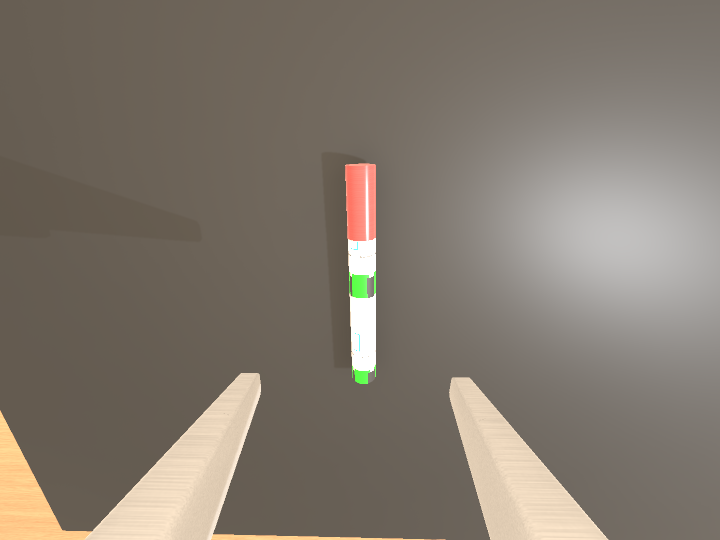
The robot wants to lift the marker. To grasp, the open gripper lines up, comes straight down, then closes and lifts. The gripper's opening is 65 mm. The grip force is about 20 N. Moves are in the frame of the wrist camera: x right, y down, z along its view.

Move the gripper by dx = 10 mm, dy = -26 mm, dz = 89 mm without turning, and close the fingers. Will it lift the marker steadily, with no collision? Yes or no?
Yes

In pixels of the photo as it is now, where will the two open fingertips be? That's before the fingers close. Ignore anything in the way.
(321, 290) and (426, 292)

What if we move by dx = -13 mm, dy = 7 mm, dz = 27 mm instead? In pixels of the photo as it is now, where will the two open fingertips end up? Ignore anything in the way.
(250, 377) and (402, 380)

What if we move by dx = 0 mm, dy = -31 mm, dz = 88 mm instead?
(304, 280) and (410, 283)
